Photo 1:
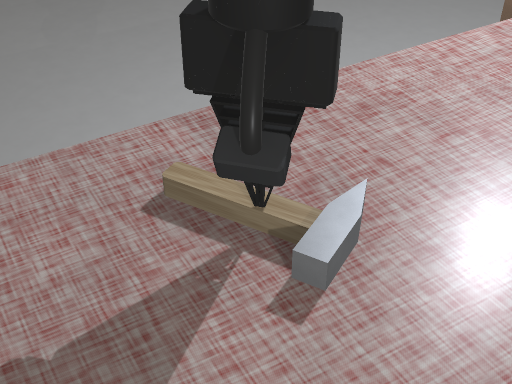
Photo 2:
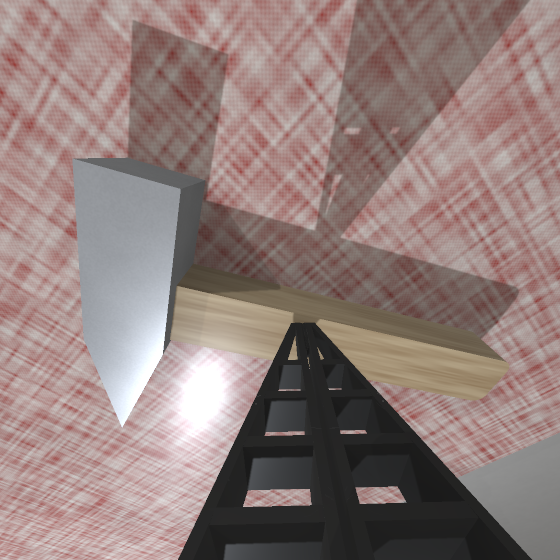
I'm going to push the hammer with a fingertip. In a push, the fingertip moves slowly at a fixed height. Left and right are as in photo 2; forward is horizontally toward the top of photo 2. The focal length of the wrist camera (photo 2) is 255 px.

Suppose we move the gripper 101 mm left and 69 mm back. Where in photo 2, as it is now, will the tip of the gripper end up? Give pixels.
(96, 442)

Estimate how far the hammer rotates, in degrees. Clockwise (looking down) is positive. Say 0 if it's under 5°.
0
